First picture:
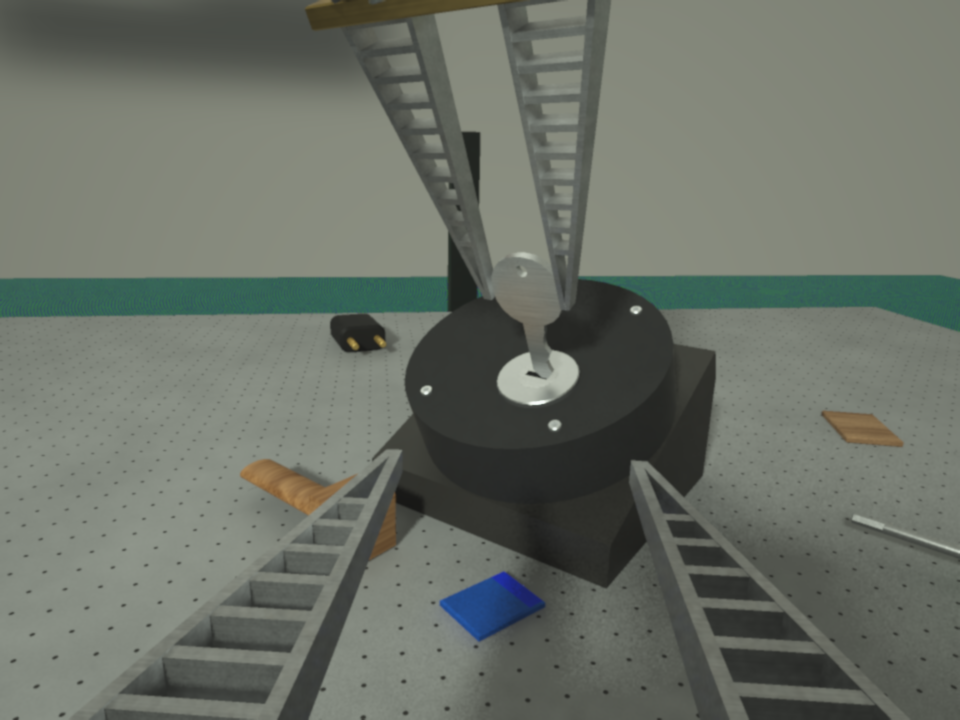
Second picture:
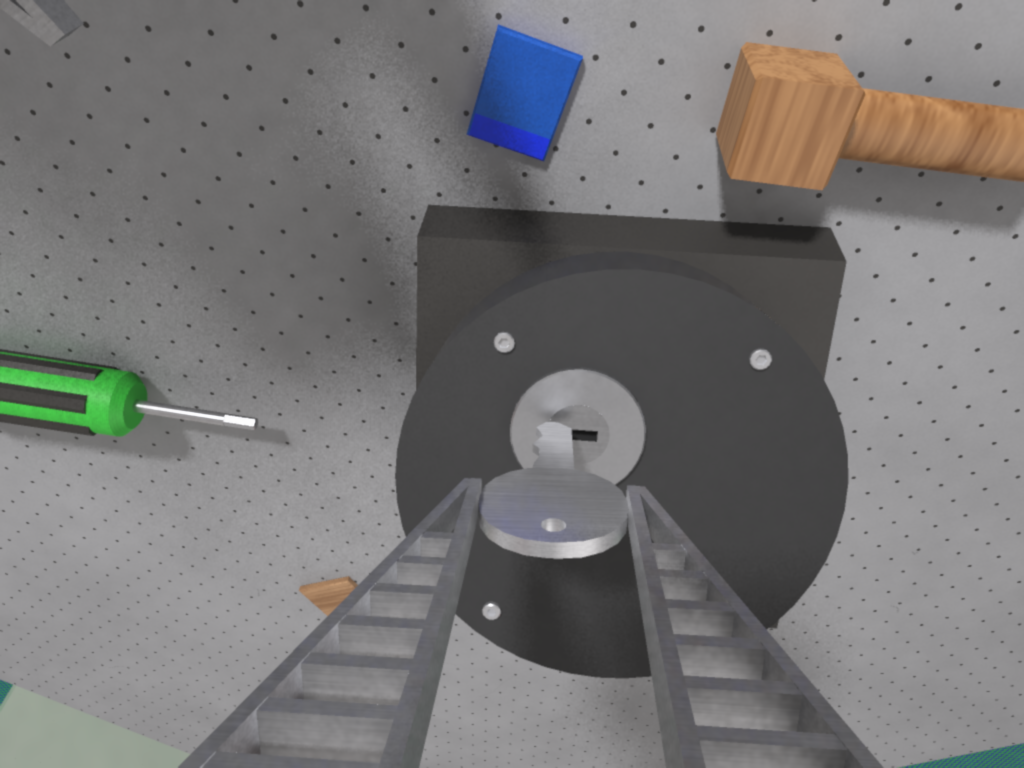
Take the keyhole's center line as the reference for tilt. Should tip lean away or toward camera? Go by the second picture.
away
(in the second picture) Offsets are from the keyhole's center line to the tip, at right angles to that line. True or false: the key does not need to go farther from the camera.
False
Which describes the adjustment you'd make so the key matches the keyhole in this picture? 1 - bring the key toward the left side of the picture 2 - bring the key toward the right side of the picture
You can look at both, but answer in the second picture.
2
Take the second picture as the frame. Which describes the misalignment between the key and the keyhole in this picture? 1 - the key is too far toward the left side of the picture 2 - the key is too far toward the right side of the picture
1
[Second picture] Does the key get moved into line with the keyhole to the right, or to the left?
right
